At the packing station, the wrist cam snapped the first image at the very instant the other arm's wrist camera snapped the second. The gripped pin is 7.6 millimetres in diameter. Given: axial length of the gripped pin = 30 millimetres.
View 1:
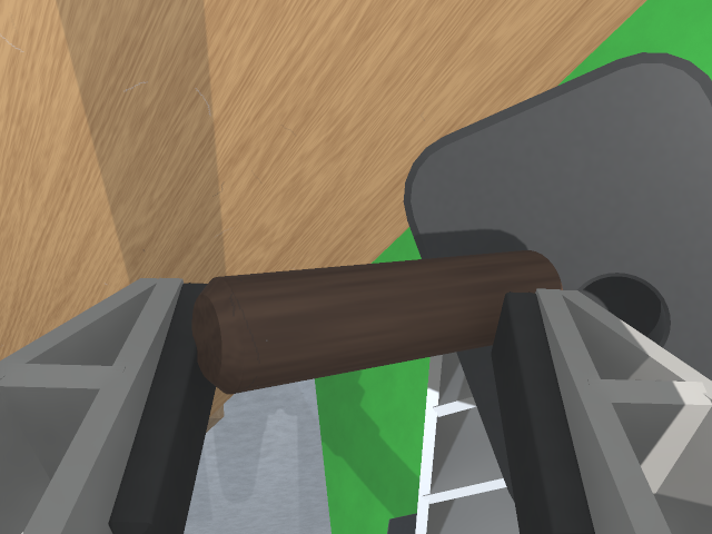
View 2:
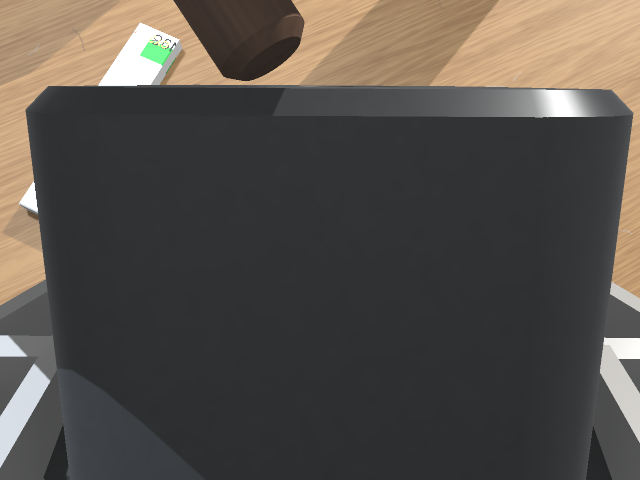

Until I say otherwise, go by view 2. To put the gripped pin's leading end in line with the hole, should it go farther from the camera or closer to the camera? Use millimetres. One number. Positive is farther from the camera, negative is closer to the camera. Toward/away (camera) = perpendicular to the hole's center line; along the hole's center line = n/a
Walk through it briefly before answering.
Tip at (270, 59), hole at (339, 86)
Gap along the axis ≈ 2.0 mm
Pushed straight in, it lands at (271, 85)
Its miss has a component of 0.3 px farther from the camera
Scale that way ≈ 0.06 px/mm
Offset = 0.3 / 0.06 = 5.0 mm
So: -5.0
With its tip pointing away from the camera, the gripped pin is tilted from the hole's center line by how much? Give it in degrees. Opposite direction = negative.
-16
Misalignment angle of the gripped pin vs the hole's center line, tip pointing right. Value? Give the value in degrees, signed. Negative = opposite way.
33
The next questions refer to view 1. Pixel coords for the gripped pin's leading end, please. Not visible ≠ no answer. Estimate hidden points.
(537, 292)
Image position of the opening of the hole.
(616, 321)
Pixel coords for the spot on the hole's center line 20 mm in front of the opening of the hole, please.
(614, 384)
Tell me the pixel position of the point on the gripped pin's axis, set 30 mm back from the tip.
(209, 337)
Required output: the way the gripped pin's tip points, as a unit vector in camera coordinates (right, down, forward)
[0.84, -0.07, 0.54]
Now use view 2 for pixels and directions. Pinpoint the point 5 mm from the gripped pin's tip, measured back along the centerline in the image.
(235, 5)
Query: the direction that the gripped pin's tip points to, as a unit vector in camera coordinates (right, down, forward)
[0.55, 0.84, 0.00]
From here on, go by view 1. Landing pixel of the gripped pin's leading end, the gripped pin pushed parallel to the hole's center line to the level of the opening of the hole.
(539, 289)
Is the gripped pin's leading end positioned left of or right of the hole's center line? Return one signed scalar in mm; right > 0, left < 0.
-6.7
